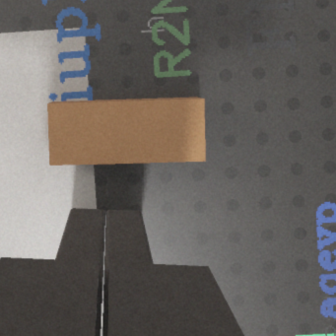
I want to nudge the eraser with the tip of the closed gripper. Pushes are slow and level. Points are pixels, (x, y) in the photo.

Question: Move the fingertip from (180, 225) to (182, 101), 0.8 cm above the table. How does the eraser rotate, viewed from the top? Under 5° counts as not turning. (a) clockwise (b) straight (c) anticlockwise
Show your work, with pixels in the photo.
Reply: In the photo, it goes mostly up.
The center of mass is at (125, 130).
The push's line passes right of the center of mass.
Pushing up, right of the center of mass, turns it counterclockwise.
Answer: c
